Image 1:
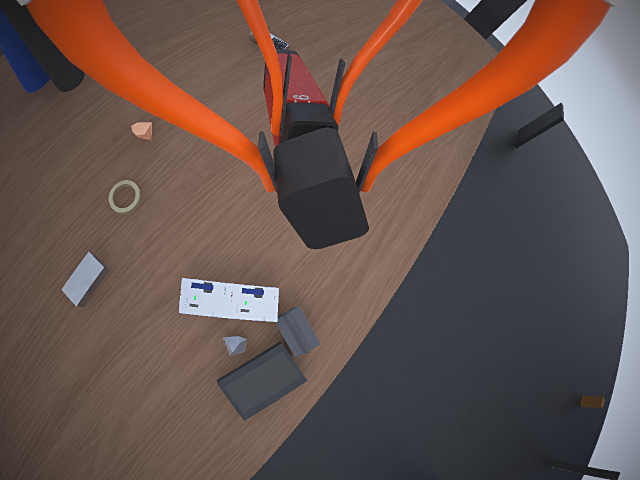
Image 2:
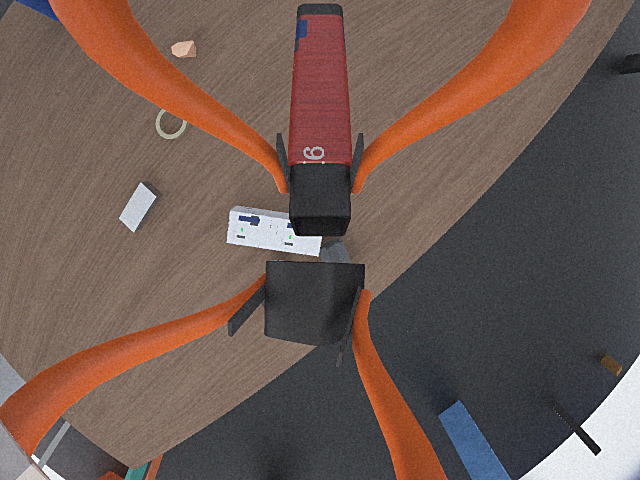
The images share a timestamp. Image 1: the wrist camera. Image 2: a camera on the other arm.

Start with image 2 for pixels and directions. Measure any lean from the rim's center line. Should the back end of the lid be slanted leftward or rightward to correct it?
It should be slanted rightward.

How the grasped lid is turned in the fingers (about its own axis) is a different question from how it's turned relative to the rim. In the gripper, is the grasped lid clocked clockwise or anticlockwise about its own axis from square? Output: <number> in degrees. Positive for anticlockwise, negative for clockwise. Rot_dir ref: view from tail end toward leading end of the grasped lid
+17

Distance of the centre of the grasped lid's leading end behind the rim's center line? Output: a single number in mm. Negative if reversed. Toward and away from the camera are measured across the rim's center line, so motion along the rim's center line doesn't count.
-2.1

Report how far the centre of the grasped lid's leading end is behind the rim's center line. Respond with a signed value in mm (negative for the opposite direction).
-2.1

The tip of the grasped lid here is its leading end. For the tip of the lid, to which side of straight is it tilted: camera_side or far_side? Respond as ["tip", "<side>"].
["tip", "camera_side"]

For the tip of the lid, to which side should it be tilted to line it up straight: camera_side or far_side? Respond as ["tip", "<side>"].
["tip", "far_side"]

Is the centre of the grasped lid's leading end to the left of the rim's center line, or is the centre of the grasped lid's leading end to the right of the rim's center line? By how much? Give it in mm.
Left, 0.2 mm

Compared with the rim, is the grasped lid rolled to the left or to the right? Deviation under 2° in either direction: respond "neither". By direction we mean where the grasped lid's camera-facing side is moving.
Left

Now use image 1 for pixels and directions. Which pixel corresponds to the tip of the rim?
(309, 153)

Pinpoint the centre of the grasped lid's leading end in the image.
(316, 168)

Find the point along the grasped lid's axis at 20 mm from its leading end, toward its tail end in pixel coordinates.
(325, 207)

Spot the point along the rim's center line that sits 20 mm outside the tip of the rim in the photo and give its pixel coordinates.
(320, 182)

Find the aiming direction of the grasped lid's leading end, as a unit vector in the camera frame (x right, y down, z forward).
[-0.17, -0.84, 0.52]

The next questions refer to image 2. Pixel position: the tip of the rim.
(319, 227)

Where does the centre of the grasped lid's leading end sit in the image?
(319, 262)

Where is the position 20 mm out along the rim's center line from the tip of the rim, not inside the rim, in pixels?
(319, 281)

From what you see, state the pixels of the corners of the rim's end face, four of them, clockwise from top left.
(287, 215), (352, 215), (344, 236), (295, 236)

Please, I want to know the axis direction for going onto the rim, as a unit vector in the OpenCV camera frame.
[0.00, -0.98, 0.20]

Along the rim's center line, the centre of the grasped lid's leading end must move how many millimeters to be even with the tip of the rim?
13.4 mm

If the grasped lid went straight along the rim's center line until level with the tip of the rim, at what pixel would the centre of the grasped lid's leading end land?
(319, 226)

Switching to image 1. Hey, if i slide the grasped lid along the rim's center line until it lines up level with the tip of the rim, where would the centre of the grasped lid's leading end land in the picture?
(310, 149)
